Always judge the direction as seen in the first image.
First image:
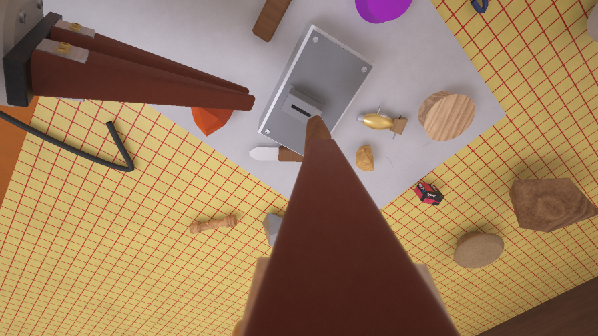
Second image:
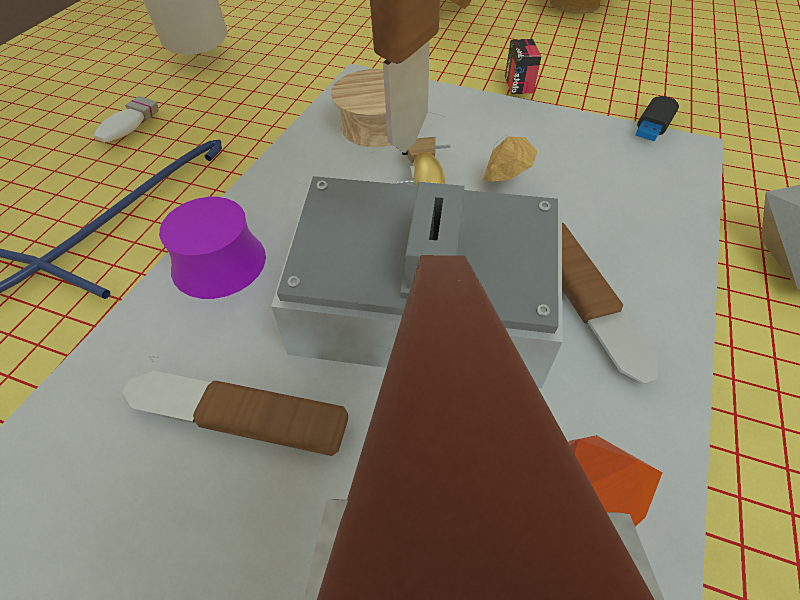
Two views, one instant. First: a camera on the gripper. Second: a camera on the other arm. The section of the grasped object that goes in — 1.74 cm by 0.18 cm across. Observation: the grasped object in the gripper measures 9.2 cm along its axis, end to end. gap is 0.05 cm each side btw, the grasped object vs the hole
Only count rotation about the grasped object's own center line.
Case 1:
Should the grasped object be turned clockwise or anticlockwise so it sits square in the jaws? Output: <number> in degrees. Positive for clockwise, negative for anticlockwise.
31
